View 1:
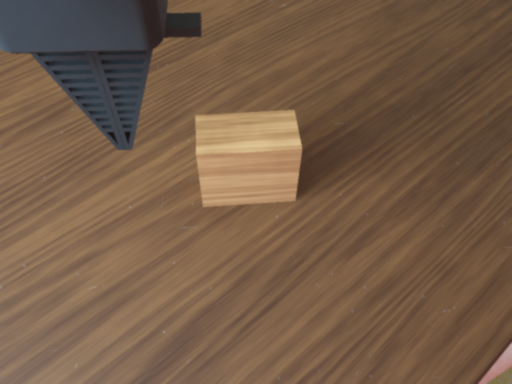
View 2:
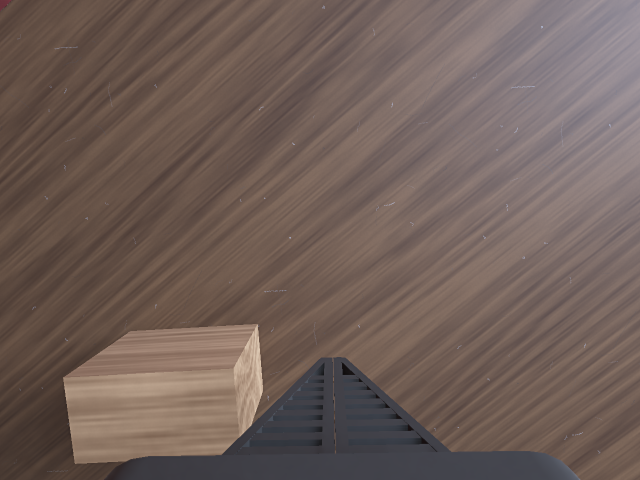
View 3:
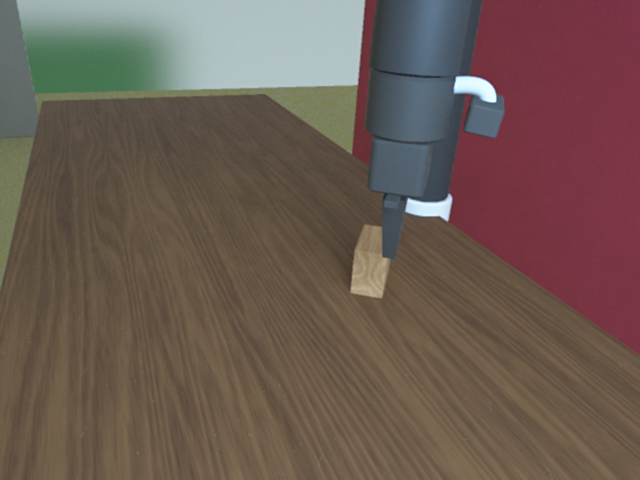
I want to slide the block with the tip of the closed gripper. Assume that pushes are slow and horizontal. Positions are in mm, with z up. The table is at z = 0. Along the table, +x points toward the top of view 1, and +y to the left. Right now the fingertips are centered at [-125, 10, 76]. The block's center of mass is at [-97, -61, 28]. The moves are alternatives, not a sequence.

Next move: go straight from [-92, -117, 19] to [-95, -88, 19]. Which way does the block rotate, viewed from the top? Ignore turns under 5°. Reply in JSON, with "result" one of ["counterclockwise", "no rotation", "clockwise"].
{"result": "no rotation"}

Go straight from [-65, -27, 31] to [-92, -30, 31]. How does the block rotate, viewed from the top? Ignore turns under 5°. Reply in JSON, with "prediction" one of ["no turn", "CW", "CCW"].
{"prediction": "CCW"}

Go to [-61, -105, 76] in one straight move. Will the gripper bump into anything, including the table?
No.

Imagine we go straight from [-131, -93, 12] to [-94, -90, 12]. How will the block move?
It slides, and turns counterclockwise by about 35° (seen from above).

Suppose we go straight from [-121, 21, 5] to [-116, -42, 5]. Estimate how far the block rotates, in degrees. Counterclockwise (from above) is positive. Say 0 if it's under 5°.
16

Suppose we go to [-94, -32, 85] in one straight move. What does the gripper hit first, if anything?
Nothing

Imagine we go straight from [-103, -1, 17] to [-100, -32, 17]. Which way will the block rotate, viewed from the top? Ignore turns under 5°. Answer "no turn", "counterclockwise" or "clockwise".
no turn

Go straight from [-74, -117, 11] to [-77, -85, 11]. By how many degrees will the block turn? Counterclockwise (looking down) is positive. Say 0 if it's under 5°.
14

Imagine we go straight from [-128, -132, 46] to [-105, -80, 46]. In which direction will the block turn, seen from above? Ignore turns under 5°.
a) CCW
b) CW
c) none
c
